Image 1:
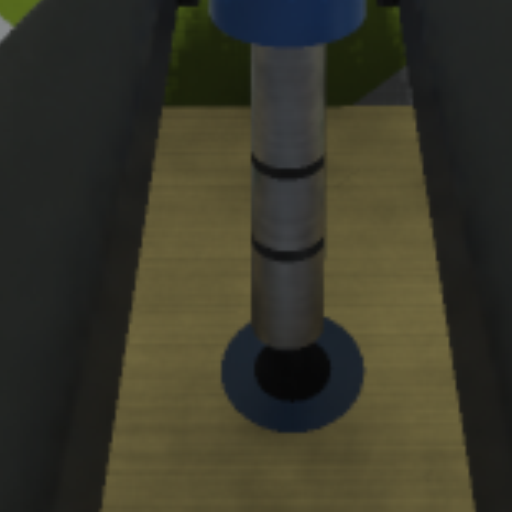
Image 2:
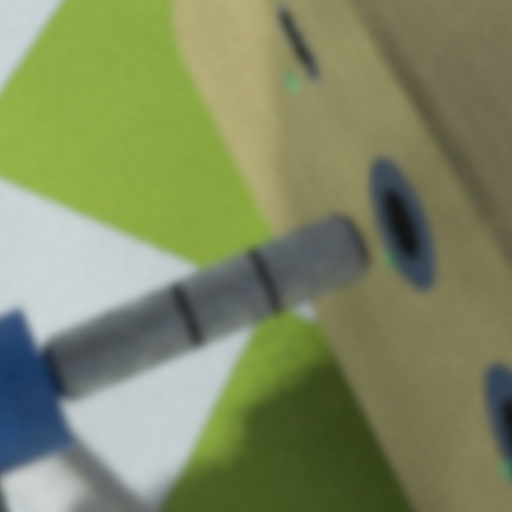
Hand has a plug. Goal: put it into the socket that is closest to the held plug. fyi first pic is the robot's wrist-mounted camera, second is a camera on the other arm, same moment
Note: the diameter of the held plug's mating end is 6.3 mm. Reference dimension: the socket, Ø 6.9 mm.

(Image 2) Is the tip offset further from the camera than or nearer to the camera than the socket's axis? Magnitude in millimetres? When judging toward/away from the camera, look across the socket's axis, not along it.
Nearer, 1 mm

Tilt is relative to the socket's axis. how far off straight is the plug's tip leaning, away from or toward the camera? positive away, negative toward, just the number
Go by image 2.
-9°

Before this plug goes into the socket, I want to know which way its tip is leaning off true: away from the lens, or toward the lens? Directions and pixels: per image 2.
Toward the lens

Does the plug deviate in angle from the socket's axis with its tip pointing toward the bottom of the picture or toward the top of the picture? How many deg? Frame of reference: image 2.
Up, 4°

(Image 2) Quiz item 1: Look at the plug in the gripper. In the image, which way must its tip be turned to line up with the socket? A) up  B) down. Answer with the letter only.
B
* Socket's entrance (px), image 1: (292, 368)
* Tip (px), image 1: (287, 334)
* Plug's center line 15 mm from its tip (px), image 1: (287, 174)
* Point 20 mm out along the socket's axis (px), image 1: (291, 186)
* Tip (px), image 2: (360, 239)
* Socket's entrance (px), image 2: (401, 224)
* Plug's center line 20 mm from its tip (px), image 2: (154, 328)
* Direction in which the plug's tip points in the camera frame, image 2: [0.92, -0.38, 0.10]
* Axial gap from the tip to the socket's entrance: 4 mm
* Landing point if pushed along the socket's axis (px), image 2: (404, 224)
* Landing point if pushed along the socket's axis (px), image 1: (288, 373)

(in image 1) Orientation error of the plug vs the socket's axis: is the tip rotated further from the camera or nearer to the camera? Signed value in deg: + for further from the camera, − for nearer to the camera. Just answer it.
-10
